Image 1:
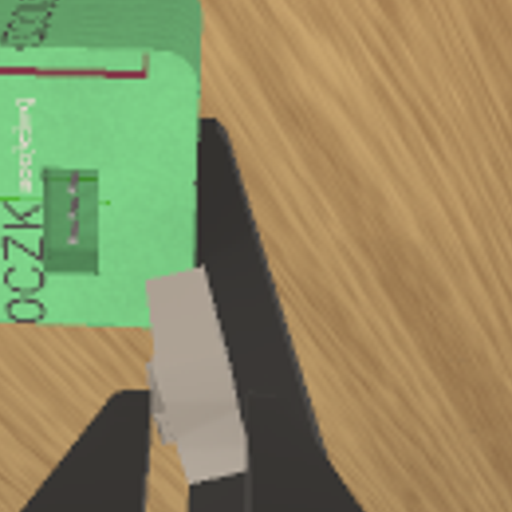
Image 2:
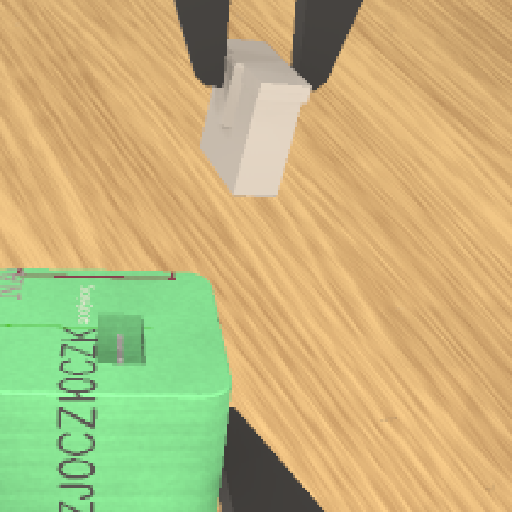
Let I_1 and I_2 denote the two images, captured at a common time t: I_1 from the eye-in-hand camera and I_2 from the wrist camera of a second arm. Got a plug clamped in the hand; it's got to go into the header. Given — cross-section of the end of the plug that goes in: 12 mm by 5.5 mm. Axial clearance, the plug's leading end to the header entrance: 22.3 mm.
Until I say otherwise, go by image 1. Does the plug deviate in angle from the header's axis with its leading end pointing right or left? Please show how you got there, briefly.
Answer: Leading end at [188, 322]
10 mm back along its center line: [199, 389]
If it were straight, that would be at [185, 378]
The difference has a component of 15.6 px right
At about 11.38 px/mm, that's 15.6 / 11.38 = 1.4 mm
Its rear end leans asin(1.4 / 10) = 8° that way, so its leading end points left
Answer: Left

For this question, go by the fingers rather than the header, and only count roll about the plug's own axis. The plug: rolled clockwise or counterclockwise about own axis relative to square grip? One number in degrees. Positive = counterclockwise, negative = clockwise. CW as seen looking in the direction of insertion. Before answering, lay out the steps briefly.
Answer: Across its leading end, its midline runs from [159, 328] to [216, 315]
Square in the fingers, that would run from [159, 323] to [217, 320]
So it's rolled about 14° counterclockwise
Answer: 14

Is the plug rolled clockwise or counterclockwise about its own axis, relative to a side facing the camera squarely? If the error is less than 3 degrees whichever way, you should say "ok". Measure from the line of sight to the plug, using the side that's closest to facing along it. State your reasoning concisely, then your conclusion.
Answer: Across its leading end, its midline runs from [159, 328] to [216, 315]
Square to the camera, that would run from [159, 326] to [217, 317]
So it's rolled about 5° counterclockwise
Answer: Counterclockwise

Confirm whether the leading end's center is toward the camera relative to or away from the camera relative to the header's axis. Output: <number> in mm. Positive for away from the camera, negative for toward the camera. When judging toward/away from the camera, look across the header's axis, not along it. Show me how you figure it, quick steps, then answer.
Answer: Image 1: leading end at [188, 322], header at [71, 222]
Image 2: leading end at [236, 172], header at [120, 337]
Let g be the gap along the axis, d the offset away from image 1's camera, and s the offset to the right in image 1
s ≈ 12.9 mm
In image 1 it looks 6.8 mm out along the axis: 0.45 g + 0.89 d - 0.08 s = 6.8
In image 2 it looks 19.9 mm out along the axis: 0.86 g - 0.51 d - 0.04 s = 19.9
Solving: g = 22.3 mm, d = -2.5 mm
Answer: -2.5

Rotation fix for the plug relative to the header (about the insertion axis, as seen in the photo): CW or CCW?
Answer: CW

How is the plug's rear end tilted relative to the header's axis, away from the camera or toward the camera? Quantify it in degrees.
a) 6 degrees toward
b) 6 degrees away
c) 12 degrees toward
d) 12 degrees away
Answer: b

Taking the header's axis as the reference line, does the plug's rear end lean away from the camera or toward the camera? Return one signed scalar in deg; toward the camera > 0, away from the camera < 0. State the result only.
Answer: -6
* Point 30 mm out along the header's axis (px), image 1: [39, 368]
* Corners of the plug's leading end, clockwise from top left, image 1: [144, 278], [203, 264], [229, 363], [174, 376]
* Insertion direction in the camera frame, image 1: [-0.01, -0.40, 0.92]
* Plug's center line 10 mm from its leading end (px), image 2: [254, 96]
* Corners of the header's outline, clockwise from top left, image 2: [97, 313], [142, 314], [146, 364], [96, 363]
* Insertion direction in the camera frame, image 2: [-0.03, 0.90, 0.44]
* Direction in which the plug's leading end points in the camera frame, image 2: [-0.16, 0.83, 0.54]
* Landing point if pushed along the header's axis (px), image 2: [222, 335]
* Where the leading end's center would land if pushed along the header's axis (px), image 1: [193, 218]

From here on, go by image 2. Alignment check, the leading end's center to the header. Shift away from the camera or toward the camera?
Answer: Toward
